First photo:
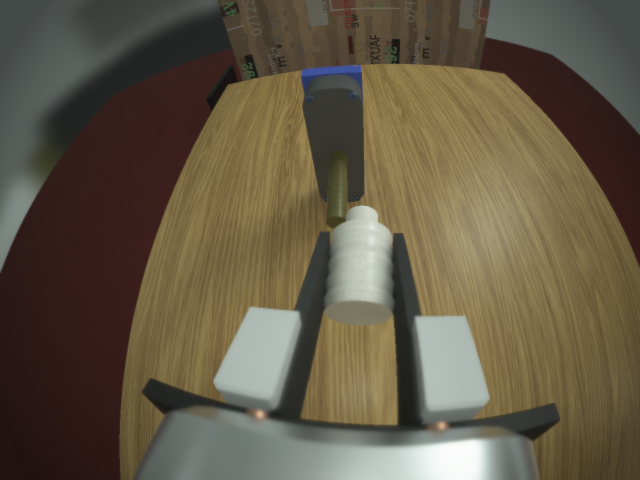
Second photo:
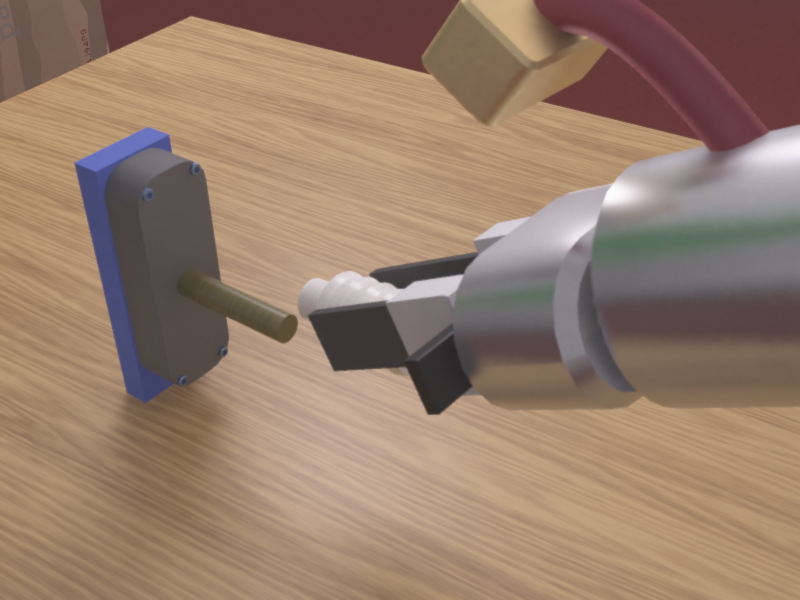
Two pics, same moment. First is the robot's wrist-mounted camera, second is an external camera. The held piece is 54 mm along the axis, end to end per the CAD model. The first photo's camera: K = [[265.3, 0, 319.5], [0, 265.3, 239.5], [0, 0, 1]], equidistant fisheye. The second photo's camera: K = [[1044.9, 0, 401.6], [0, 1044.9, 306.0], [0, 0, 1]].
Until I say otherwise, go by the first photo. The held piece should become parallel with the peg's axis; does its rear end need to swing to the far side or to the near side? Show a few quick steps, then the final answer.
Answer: If it were straight, the held piece would be seen about 54° from end-on
It's seen about 47° from end-on
Its rear end leans 54 - 47 = 7° to the near side, so its leading end points to the far side
Answer: far side

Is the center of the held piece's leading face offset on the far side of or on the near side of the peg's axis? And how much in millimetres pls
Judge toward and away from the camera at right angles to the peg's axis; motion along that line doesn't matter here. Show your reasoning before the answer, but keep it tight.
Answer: The first photo: leading end at (362, 216), peg at (336, 222)
The second photo: leading end at (312, 298), peg at (287, 329)
Let g be the gap along the axis, d the offset away from the first photo's camera, and s the offset to the right in the first photo
s ≈ 13.8 mm
In the first photo it looks -3.6 mm out along the axis: 0.82 g + 0.57 d - 0.03 s = -3.6
In the second photo it looks -14.7 mm across the axis (down is positive): 0.71 d - 0.7 s = -14.7
Solving: g = 1.0 mm, d = -7.1 mm
Answer: near side, 7.1 mm

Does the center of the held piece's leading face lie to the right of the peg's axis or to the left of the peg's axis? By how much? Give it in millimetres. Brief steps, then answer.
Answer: Leading end at (362, 216), peg at (336, 222)
Gap along the axis ≈ 1.1 mm
Pushed straight on, it lands at (362, 214)
Its miss has a component of 25.5 px right
Scale that way ≈ 1.85 px/mm
Offset = 25.5 / 1.85 = 13.8 mm
Answer: right, 13.8 mm

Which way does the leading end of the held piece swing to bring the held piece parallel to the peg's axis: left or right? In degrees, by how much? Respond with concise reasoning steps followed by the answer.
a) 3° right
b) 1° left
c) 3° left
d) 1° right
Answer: Leading end at (362, 216)
50 mm back along its center line: (358, 305)
If it were straight, that would be at (364, 309)
The difference has a component of 6.0 px left
At about 2.33 px/mm, that's 6.0 / 2.33 = 2.6 mm
Its rear end leans asin(2.6 / 50) = 3° that way, so its leading end points right
Answer: c
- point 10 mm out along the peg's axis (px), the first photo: (336, 238)
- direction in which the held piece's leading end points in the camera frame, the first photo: [0.12, -0.79, 0.60]
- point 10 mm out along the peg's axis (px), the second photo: (307, 338)
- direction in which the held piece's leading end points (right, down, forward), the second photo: [-0.76, -0.27, 0.59]
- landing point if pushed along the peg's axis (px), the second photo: (310, 297)

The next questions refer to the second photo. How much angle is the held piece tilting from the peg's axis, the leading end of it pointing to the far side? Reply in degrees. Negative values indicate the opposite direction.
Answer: 6

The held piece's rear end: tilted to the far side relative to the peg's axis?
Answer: no
